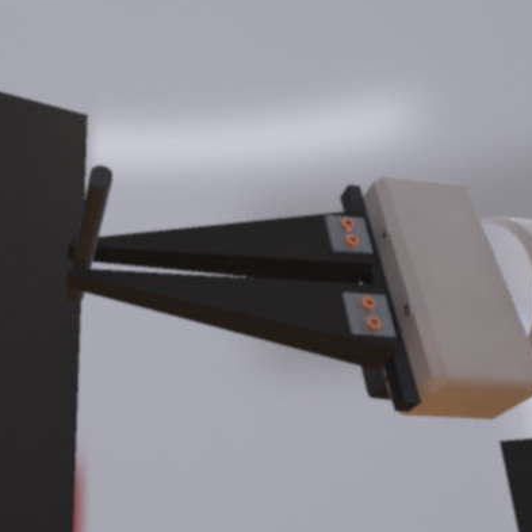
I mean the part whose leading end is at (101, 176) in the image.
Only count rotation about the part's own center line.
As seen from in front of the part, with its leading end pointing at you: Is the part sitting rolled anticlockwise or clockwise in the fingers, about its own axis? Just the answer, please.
Clockwise
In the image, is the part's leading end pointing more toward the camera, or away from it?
Toward
